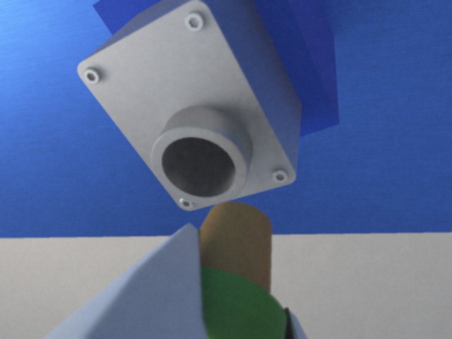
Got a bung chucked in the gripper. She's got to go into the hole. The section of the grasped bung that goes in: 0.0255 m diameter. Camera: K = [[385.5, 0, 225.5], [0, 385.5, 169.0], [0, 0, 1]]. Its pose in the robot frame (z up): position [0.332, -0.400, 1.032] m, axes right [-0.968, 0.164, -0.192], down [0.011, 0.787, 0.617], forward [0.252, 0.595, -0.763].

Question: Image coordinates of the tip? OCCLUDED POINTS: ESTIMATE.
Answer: (240, 222)
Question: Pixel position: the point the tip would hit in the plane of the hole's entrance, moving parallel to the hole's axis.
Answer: (249, 181)
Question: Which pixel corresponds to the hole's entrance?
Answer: (198, 169)
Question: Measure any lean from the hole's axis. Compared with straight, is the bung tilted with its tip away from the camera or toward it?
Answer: It's tilted with its tip toward the camera.
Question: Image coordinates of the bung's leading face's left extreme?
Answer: (209, 212)
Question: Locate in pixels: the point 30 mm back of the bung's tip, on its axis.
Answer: (214, 316)
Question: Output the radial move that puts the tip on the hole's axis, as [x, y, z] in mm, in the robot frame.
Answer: [17.2, -5.9, 0.0]
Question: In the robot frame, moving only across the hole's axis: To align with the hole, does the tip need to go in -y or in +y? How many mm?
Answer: -y, 5.9 mm
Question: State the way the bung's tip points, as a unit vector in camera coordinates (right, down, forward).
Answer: [0.24, -0.70, 0.67]
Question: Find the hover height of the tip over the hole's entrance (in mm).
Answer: 19.3 mm
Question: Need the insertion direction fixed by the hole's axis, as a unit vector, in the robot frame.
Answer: [0.00, 0.00, -1.00]
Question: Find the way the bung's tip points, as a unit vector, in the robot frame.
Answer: [-0.07, -0.11, -0.99]
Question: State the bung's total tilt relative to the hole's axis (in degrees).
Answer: 8 degrees
